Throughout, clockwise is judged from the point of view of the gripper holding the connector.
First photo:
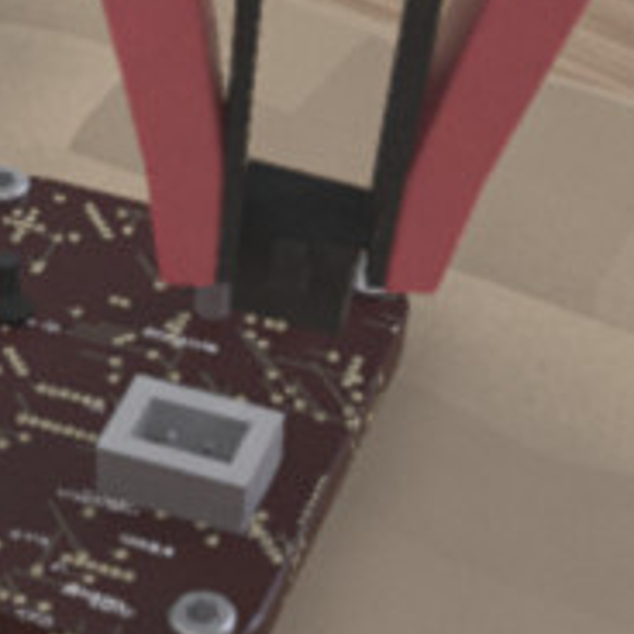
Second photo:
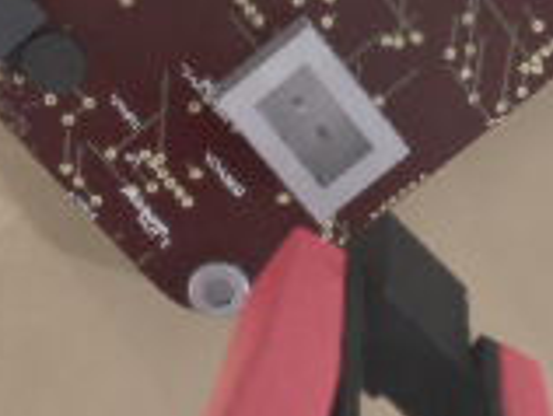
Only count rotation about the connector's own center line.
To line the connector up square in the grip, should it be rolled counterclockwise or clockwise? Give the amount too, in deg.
15° counterclockwise

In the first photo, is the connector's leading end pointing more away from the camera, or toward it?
Away
